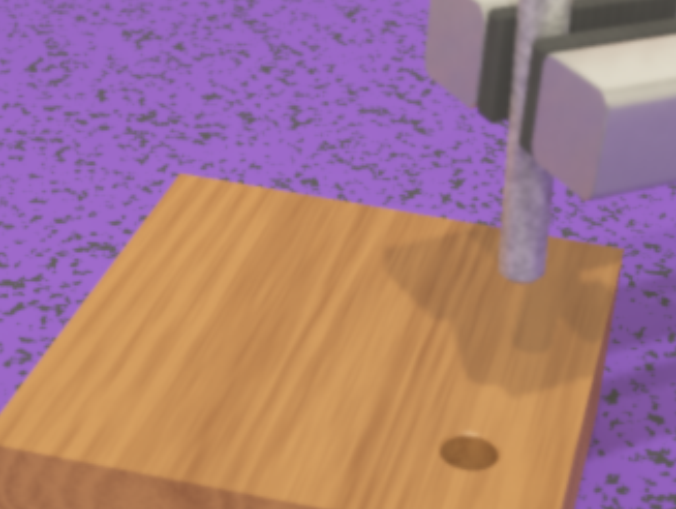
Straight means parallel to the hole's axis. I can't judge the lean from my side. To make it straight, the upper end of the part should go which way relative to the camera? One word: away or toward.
toward
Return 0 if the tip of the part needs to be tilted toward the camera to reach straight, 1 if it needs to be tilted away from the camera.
1
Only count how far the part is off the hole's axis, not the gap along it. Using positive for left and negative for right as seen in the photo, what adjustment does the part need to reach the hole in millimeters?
+3.2 mm
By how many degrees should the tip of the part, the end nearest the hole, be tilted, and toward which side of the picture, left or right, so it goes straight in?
1.7° to the left
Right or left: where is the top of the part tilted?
left
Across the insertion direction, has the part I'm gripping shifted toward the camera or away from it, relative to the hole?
It has shifted away from the camera.
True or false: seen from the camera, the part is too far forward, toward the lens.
False
